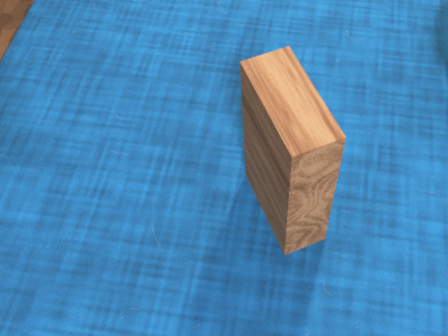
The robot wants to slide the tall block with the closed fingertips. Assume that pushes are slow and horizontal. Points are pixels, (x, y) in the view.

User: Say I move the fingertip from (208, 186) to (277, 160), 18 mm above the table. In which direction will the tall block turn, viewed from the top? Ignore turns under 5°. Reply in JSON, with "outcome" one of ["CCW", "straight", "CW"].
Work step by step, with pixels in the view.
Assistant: In the view, it goes mostly right.
The center of mass is at (286, 159). Projected to the push's height, it's at (284, 187).
The push's line passes above the center of mass.
Pushing right, above the center of mass, turns it clockwise.
Answer: {"outcome": "CW"}
